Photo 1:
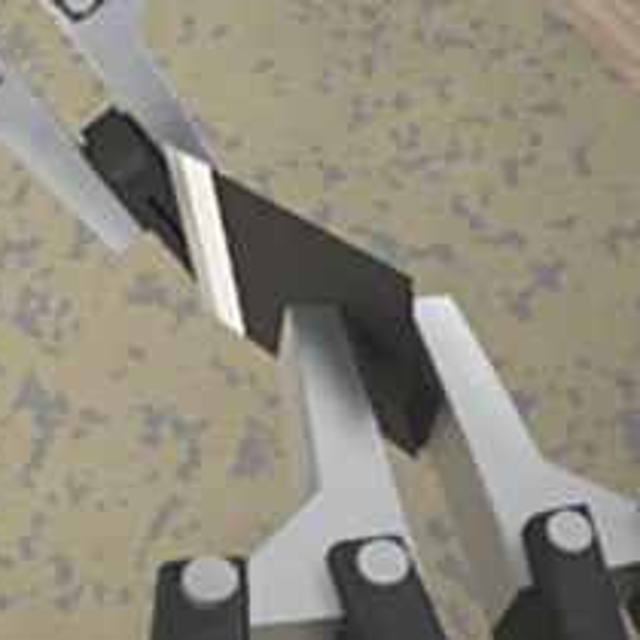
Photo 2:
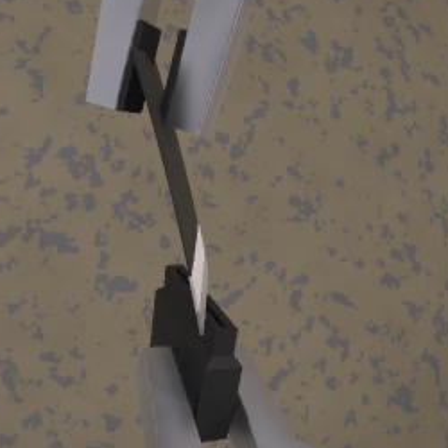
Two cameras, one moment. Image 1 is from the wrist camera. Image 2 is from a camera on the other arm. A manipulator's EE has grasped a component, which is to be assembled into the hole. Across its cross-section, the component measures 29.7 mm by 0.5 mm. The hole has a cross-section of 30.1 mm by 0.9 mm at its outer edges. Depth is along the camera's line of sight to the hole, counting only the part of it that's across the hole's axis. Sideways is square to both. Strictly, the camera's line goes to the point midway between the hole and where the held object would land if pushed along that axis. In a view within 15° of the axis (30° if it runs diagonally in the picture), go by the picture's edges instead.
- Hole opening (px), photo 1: (200, 258)
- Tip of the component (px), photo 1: (186, 230)
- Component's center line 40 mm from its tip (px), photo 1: (387, 359)
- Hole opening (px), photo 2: (197, 292)
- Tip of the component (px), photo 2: (205, 297)
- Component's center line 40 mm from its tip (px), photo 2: (151, 78)
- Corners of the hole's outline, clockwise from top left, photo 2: (175, 267), (178, 267), (225, 324), (220, 325)
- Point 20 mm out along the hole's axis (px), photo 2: (206, 192)
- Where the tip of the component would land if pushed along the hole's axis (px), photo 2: (203, 309)
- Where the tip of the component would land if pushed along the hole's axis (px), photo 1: (181, 222)
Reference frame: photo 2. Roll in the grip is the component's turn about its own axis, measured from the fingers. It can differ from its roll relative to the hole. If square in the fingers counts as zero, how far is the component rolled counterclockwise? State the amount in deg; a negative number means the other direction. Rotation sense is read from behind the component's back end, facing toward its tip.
16
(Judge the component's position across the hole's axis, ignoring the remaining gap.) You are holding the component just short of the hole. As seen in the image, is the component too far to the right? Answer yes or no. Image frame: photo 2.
Yes
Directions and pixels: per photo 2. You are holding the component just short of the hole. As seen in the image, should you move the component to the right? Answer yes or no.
No
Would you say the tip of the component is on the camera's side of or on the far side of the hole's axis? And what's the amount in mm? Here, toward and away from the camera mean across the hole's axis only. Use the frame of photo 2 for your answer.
Camera's side, 8 mm
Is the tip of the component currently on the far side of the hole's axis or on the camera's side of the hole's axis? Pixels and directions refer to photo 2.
Camera's side
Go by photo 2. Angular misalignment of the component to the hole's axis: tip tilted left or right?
Right
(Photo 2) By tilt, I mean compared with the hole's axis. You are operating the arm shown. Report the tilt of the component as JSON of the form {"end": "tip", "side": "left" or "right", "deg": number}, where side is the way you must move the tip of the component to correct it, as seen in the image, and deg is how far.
{"end": "tip", "side": "left", "deg": 17}
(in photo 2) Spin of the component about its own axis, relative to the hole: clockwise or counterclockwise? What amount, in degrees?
Clockwise, 21°
